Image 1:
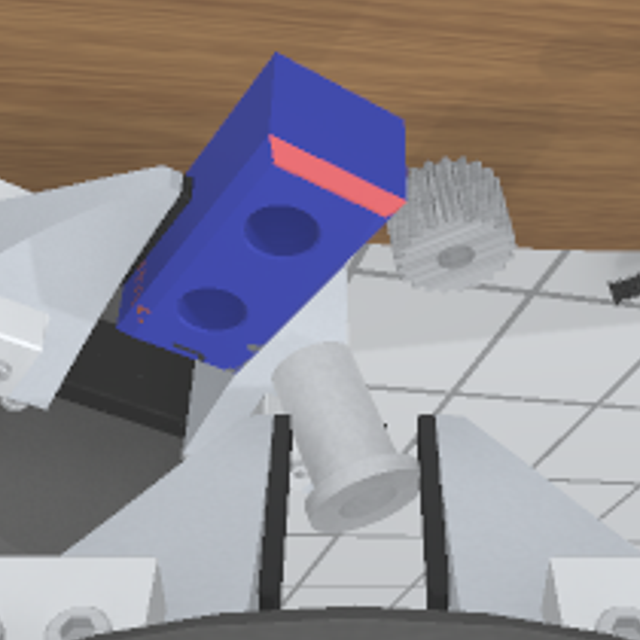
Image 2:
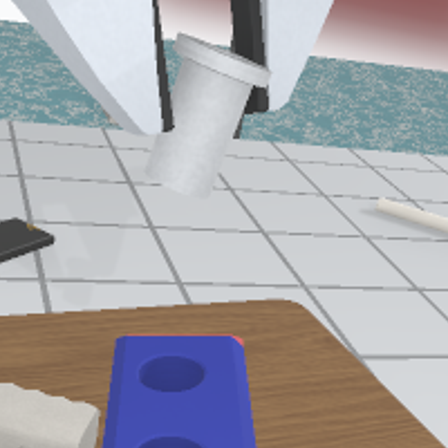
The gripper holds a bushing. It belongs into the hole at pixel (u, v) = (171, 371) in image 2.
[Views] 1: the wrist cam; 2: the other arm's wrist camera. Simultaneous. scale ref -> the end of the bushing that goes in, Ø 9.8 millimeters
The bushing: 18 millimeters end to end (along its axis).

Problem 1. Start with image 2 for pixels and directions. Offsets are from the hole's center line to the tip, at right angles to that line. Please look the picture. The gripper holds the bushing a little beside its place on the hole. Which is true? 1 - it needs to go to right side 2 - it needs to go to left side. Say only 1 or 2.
2

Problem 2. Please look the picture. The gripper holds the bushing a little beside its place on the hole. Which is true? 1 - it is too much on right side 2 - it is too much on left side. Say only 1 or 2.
1

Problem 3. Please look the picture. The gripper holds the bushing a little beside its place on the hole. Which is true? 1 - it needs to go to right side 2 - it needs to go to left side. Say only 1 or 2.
2

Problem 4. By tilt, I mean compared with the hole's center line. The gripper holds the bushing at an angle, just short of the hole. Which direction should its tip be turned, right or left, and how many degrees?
Right, 21 degrees

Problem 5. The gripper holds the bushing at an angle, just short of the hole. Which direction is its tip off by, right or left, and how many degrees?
Left, 21 degrees

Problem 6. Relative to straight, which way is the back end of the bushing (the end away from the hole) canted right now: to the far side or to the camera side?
Far side

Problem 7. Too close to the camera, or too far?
Too far.

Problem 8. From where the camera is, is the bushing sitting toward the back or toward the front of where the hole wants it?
back

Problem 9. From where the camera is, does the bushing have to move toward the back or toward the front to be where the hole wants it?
front
